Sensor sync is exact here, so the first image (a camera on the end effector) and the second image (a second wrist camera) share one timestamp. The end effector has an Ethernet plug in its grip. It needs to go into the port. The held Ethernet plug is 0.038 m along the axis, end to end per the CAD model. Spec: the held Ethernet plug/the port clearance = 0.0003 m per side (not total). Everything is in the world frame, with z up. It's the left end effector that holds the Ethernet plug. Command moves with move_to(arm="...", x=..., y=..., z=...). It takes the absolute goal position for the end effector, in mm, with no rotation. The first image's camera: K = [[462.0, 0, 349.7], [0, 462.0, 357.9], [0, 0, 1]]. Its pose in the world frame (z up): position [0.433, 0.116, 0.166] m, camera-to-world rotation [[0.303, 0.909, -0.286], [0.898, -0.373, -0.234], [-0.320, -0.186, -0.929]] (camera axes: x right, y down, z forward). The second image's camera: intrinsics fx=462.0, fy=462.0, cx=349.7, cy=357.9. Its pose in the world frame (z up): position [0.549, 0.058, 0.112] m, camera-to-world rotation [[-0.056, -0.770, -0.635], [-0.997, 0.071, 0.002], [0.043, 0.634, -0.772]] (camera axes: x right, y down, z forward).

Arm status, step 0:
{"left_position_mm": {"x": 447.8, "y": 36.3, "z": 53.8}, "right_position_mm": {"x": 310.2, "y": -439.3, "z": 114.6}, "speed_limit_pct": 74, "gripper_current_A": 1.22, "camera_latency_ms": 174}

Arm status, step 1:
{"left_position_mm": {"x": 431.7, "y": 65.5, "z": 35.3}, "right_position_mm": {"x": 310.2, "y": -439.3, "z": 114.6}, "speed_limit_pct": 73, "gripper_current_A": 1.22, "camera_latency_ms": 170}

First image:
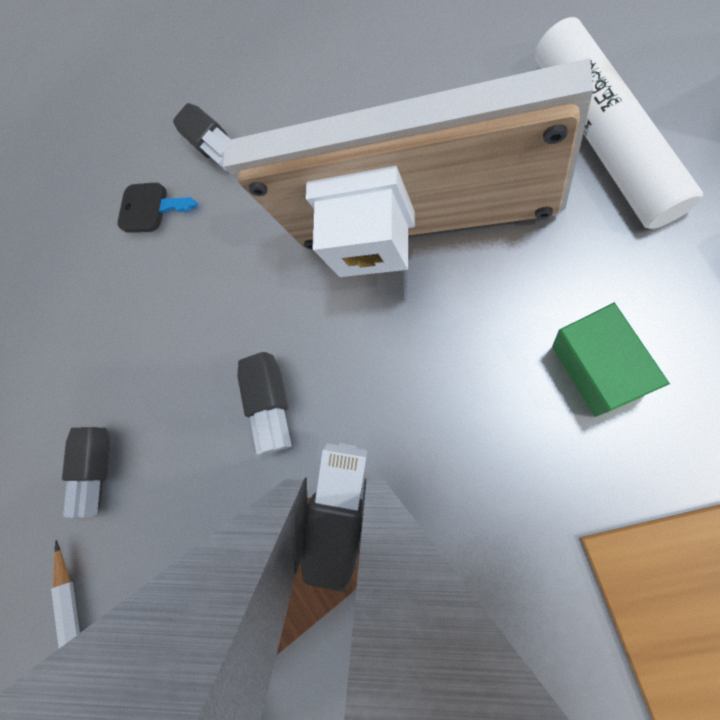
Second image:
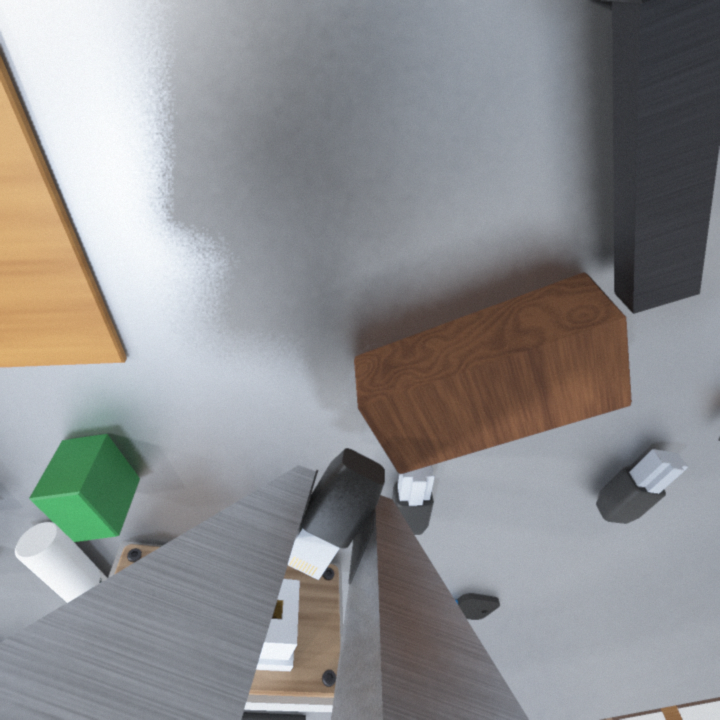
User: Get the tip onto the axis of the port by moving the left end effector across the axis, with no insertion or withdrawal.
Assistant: move_to(arm="left", x=432.0, y=66.3, z=23.9)

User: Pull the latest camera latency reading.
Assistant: 170 ms

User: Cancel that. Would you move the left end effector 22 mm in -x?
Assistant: move_to(arm="left", x=409.7, y=65.5, z=35.3)

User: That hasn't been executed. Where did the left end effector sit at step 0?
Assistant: {"x": 447.8, "y": 36.3, "z": 53.8}
